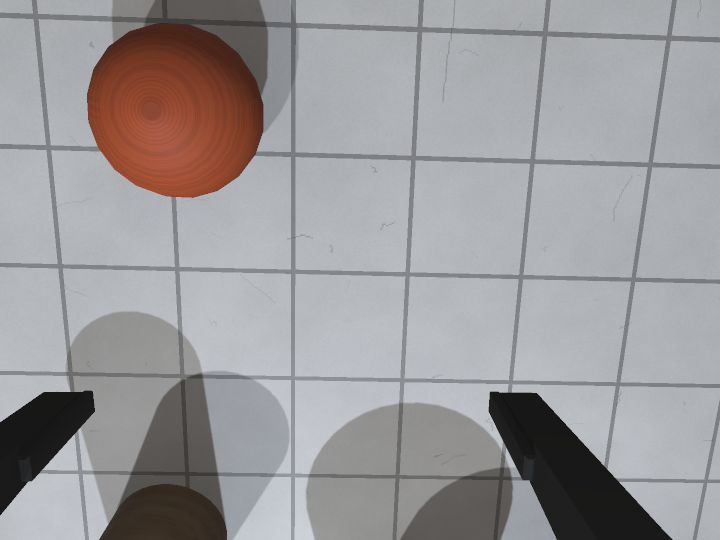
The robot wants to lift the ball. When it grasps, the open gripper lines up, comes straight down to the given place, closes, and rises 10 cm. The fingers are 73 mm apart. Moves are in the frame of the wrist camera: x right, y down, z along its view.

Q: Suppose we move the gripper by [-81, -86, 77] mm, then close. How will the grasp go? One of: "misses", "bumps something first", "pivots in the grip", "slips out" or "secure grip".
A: bumps something first

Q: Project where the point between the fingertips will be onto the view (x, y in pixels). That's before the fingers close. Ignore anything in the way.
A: [68, 77]

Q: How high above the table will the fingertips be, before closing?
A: 36 mm

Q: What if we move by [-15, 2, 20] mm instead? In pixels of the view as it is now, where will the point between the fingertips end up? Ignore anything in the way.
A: [236, 389]

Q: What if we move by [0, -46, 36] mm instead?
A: [310, 184]

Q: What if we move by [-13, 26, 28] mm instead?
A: [251, 481]

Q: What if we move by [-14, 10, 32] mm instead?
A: [250, 413]

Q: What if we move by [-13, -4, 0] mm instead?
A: [223, 380]

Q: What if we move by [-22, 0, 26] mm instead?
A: [210, 375]

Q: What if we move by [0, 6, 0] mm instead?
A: [293, 434]
